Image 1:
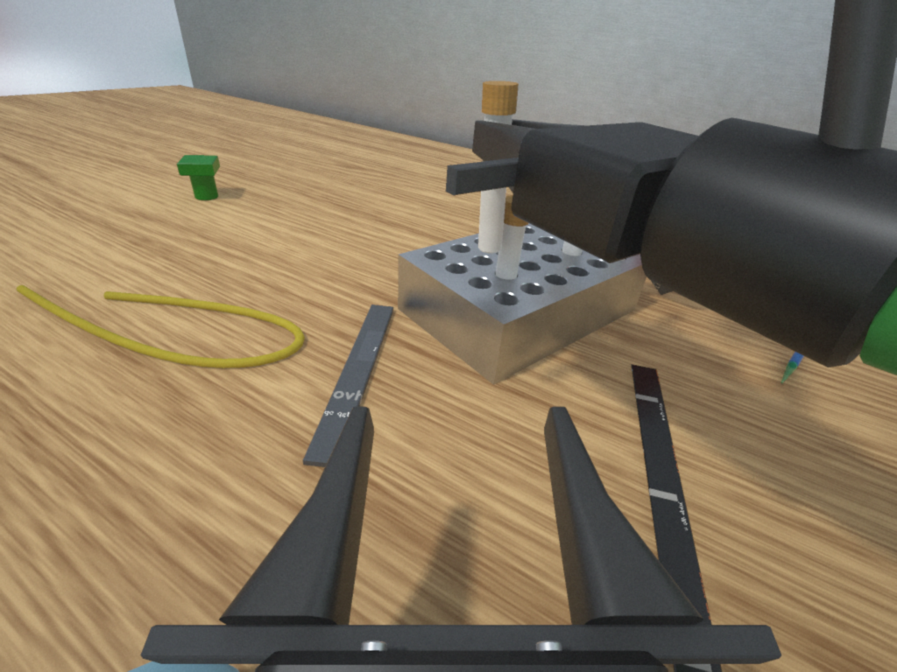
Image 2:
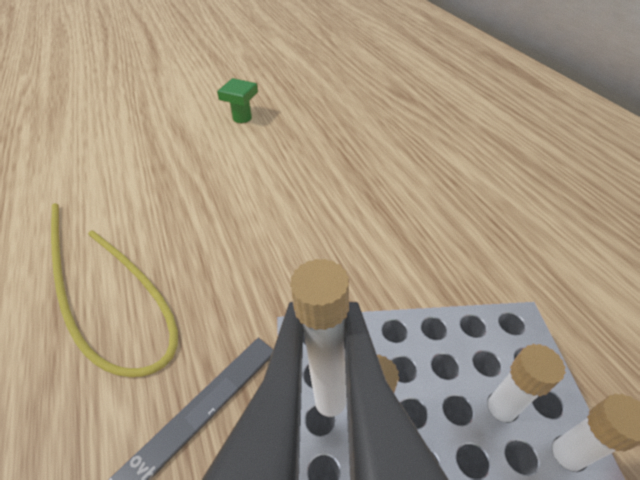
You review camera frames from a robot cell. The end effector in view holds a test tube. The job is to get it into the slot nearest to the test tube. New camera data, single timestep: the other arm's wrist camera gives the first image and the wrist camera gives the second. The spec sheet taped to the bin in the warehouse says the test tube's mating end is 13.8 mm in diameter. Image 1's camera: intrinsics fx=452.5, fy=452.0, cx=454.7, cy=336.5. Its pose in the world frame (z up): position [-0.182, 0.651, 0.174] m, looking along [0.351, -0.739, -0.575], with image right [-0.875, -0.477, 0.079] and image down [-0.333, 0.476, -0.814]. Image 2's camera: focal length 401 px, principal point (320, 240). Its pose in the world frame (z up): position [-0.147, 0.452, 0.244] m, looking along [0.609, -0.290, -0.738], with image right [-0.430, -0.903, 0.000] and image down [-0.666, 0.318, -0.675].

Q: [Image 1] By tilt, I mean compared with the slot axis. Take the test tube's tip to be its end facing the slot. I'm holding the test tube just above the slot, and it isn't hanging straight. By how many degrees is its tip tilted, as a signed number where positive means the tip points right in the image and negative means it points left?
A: 4°
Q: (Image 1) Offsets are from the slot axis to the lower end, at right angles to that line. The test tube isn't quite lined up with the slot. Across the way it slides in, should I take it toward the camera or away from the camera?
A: toward
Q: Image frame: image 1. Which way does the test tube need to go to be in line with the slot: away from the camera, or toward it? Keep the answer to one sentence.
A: It needs to go toward the camera.
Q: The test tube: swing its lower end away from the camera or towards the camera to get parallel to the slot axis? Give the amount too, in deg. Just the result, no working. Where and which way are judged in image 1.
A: Towards, 1°
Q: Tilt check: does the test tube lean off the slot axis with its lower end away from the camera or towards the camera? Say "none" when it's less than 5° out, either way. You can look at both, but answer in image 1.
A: none
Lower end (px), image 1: (489, 248)
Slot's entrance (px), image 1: (480, 282)
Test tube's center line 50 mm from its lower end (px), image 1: (495, 161)
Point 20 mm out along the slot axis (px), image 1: (484, 252)
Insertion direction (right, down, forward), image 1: [-0.08, 0.81, 0.57]
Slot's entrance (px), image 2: (320, 419)
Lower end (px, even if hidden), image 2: (330, 401)
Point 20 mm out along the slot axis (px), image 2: (320, 404)
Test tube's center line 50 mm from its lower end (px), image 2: (325, 344)
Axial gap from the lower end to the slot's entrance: 21 mm
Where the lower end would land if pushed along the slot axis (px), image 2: (329, 418)
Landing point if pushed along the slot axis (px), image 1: (485, 280)
